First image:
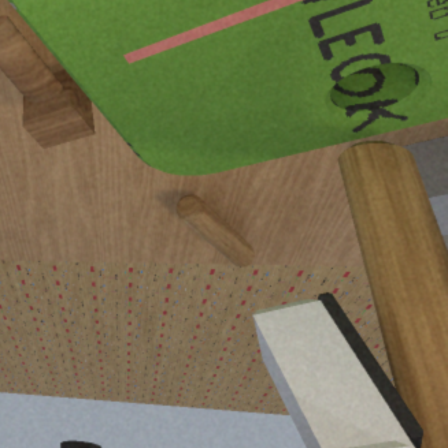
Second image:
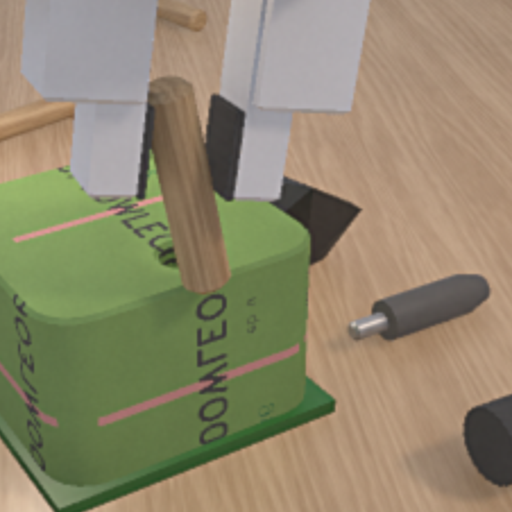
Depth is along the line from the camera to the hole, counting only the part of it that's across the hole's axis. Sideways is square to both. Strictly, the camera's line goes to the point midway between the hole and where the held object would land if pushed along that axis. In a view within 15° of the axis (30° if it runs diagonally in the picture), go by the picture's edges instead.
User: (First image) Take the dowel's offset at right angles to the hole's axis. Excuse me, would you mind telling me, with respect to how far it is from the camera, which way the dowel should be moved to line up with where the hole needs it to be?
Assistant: Nearer the camera
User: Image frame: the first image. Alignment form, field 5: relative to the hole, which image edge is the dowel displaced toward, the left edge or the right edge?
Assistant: Left edge
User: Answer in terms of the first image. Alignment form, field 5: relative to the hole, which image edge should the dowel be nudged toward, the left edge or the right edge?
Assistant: Right edge
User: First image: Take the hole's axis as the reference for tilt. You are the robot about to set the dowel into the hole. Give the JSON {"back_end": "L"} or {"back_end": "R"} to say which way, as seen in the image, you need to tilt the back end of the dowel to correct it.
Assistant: {"back_end": "R"}
